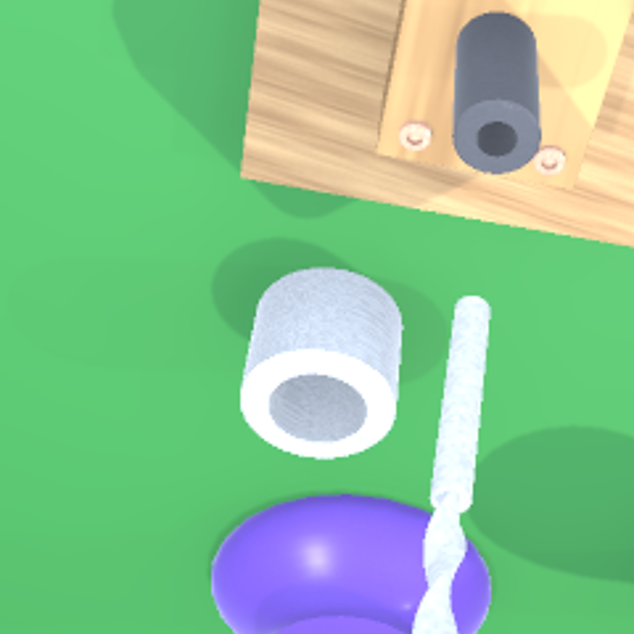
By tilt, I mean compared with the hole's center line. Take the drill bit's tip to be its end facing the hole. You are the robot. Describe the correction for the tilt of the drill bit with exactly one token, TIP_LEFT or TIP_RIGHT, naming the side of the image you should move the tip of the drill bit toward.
TIP_LEFT

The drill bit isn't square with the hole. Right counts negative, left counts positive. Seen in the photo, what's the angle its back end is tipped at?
3°

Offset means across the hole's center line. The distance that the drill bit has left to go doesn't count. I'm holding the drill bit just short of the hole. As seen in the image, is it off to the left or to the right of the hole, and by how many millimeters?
To the left, 3 mm

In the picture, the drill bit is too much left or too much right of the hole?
Too much left

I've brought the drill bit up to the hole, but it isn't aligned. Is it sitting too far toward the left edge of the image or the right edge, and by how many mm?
The left edge, 3 mm

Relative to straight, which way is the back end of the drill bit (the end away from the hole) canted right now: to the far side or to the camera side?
Camera side

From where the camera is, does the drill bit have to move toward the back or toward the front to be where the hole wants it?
back

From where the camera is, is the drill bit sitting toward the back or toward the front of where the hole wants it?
front

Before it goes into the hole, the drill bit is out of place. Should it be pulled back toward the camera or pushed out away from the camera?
Pushed out
